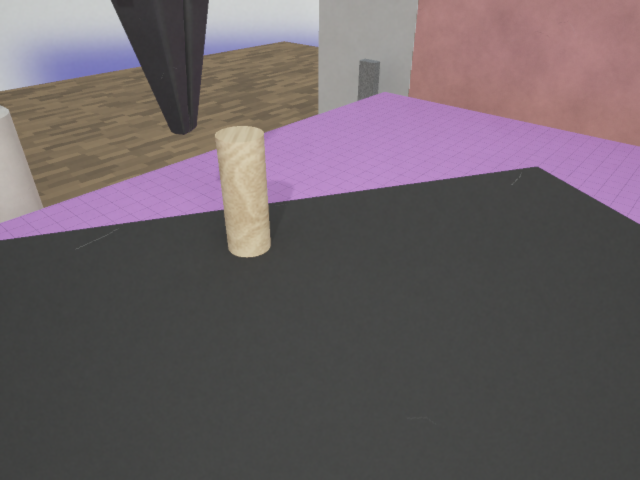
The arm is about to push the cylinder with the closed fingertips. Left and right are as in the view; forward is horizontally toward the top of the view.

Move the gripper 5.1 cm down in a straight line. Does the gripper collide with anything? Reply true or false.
false
